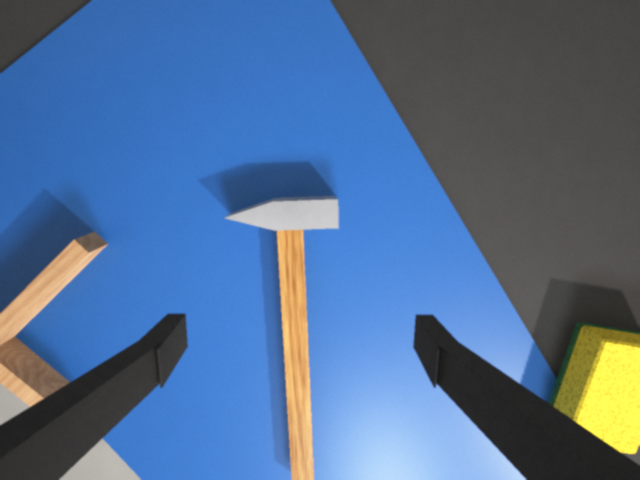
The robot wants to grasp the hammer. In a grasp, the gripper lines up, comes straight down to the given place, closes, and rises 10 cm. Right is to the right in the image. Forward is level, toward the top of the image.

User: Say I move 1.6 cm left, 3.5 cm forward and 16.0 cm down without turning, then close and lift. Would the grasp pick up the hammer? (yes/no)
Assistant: no

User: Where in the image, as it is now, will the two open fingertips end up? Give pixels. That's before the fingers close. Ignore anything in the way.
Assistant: (225, 194) and (344, 196)
